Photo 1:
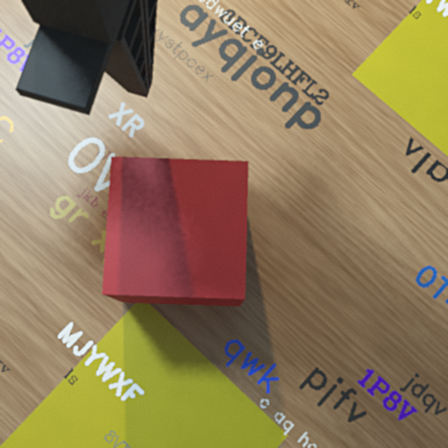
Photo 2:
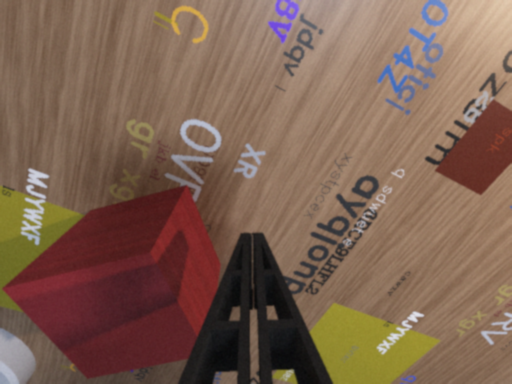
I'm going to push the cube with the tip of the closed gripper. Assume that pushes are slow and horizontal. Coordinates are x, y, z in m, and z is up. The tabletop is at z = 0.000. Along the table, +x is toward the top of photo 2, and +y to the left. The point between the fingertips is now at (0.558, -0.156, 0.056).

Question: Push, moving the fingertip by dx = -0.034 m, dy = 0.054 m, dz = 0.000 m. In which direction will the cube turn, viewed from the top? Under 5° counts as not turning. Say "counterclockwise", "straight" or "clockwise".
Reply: straight

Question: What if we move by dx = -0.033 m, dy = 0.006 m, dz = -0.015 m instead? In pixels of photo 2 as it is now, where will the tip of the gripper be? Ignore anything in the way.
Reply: (241, 279)

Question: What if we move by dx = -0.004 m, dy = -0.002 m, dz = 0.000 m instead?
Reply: (258, 249)

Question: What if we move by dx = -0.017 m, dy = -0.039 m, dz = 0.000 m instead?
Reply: (342, 273)

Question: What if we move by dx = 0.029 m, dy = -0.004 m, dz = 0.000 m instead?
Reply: (261, 175)

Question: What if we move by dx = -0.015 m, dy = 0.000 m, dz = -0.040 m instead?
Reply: (251, 221)

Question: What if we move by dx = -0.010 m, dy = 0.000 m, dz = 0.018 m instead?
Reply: (252, 296)
